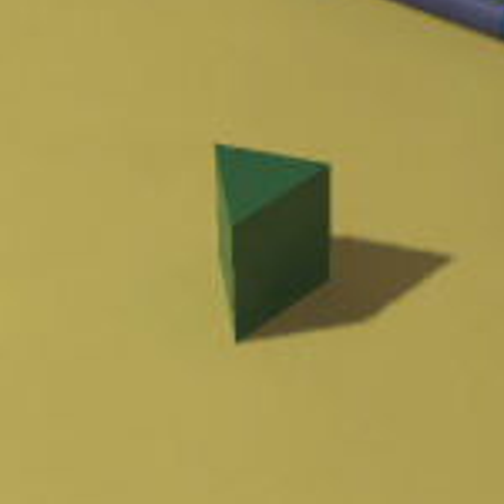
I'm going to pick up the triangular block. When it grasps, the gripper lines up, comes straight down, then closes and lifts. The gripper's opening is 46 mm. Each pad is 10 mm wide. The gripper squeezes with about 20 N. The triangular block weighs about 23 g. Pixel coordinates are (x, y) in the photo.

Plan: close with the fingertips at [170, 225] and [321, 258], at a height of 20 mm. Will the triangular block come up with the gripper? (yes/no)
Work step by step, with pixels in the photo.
Way in: clear.
The fingers overlap it by 22 mm from their tips.
Width at the pads: 24 mm
Once gripped, the pads press on it about 25° from head-on.
Weight: about 23 g
Center of mass: [260, 236], 2 mm horizontally from the middle of where it's gripped
The pads can hold that.
Answer: yes
